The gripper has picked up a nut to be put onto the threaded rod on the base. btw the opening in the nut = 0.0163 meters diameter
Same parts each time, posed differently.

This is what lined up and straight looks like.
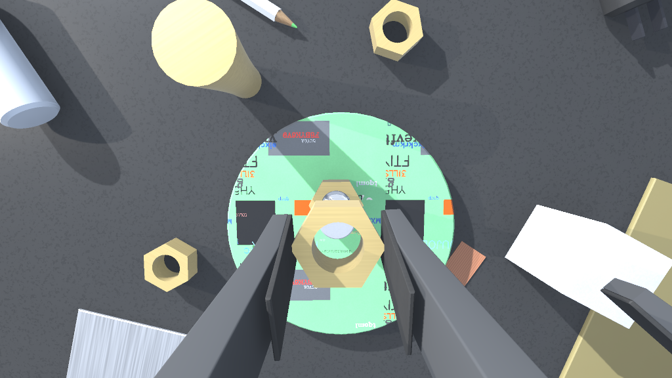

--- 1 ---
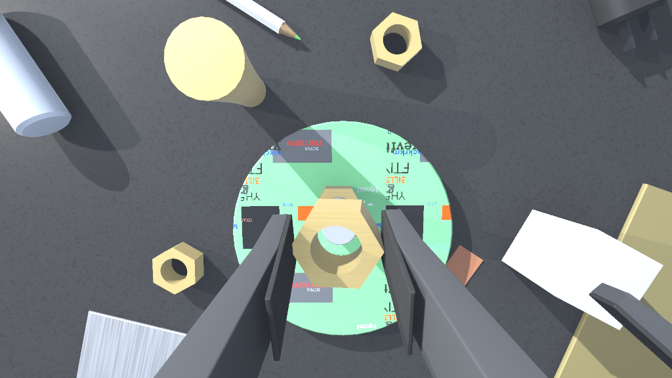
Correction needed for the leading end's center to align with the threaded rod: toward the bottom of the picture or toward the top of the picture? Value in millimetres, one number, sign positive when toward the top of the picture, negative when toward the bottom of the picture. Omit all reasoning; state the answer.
-5.2
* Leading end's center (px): (340, 234)
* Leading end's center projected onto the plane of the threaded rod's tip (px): (339, 216)

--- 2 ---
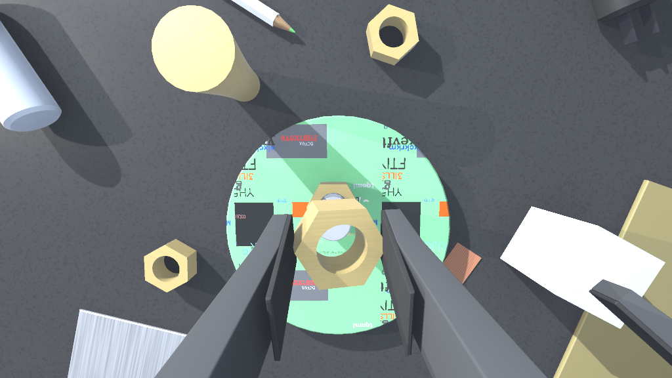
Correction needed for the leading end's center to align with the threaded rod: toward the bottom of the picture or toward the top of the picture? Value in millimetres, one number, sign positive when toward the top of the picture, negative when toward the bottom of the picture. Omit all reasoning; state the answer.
-2.1
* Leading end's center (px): (333, 234)
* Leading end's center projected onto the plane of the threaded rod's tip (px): (333, 219)

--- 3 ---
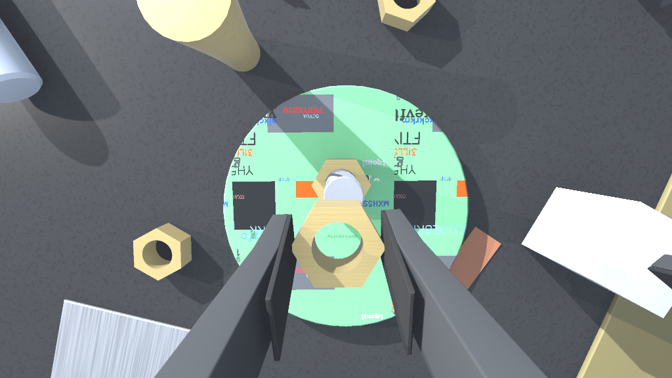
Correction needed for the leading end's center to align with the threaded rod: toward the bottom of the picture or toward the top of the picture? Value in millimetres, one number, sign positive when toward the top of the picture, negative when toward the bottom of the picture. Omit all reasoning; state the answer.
12.4
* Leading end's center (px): (337, 236)
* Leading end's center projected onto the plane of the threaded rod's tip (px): (337, 229)

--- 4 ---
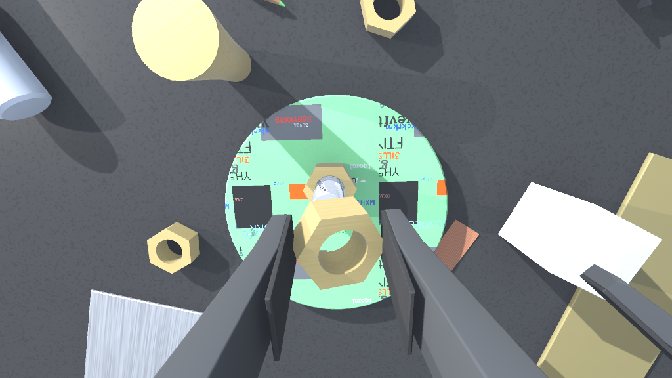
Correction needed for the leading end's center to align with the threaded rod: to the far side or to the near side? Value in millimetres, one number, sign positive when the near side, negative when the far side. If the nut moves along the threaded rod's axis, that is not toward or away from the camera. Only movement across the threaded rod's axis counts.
-0.6
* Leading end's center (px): (331, 231)
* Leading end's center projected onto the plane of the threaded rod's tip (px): (332, 209)

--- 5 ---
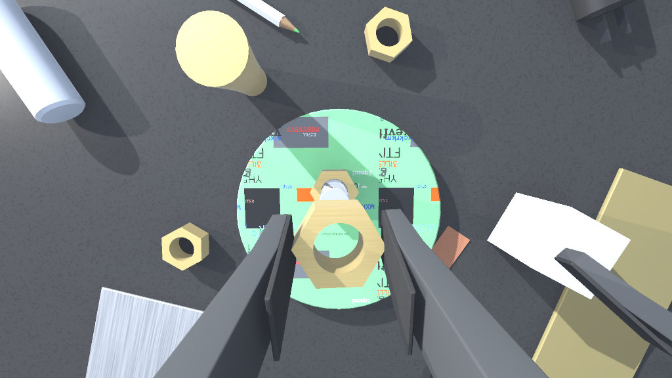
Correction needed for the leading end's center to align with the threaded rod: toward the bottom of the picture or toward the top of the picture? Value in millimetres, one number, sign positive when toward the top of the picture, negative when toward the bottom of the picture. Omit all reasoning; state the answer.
3.1
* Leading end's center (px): (335, 235)
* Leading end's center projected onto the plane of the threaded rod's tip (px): (335, 210)

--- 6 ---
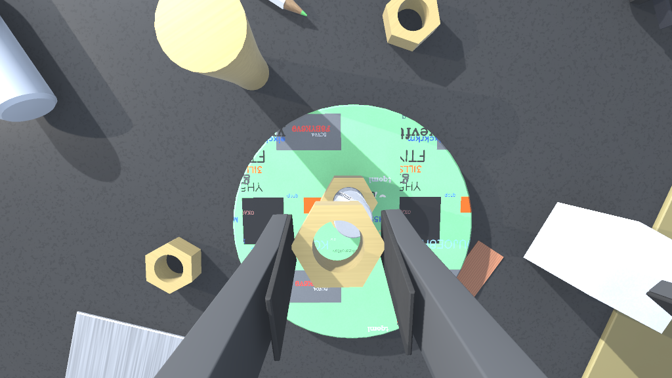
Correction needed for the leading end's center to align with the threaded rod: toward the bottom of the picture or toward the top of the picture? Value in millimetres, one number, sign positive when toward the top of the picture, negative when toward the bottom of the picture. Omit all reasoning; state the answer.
3.4
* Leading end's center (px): (337, 237)
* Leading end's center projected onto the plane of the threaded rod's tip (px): (336, 227)

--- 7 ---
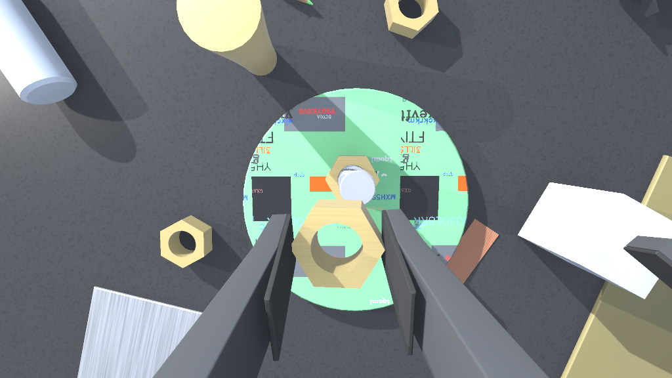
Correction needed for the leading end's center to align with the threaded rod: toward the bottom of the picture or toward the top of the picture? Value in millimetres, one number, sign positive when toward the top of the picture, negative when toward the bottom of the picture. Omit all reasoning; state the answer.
13.4
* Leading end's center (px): (340, 235)
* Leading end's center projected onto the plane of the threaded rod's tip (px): (339, 219)
